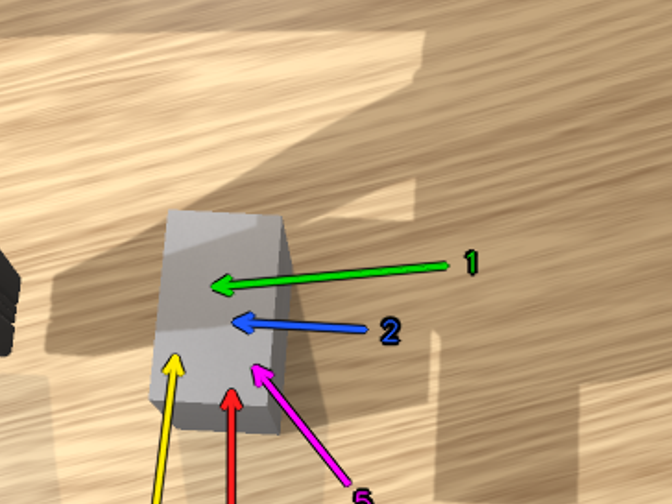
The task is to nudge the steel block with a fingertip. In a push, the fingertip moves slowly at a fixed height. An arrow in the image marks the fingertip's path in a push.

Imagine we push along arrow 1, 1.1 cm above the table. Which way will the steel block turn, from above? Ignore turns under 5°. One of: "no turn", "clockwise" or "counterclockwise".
counterclockwise
